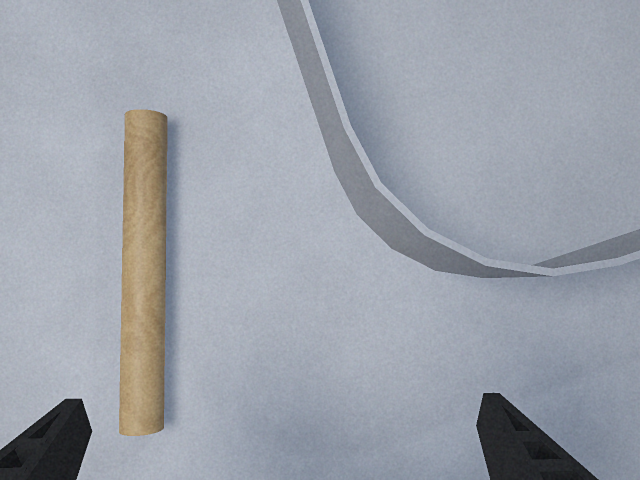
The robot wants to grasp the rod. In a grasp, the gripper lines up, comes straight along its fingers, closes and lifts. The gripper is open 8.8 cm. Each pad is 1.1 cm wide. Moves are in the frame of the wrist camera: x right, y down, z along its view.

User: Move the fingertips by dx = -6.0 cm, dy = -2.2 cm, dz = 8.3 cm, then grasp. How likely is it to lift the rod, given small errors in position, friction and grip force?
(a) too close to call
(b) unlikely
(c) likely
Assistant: c
